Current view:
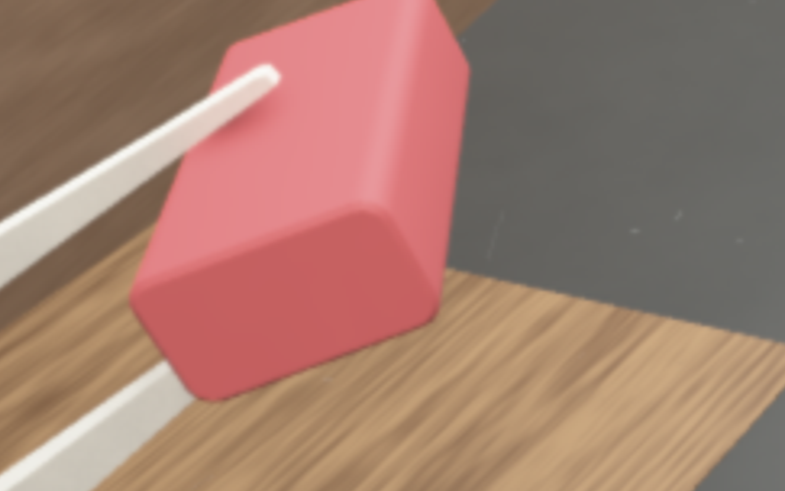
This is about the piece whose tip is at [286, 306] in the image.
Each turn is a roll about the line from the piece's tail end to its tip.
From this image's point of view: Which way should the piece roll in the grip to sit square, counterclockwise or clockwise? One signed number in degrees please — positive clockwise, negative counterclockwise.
-15

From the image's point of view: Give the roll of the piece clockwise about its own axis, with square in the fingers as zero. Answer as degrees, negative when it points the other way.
15

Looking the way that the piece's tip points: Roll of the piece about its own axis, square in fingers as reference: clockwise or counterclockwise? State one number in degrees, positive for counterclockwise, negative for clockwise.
15

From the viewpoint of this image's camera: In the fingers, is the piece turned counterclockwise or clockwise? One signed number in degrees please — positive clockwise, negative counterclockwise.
15
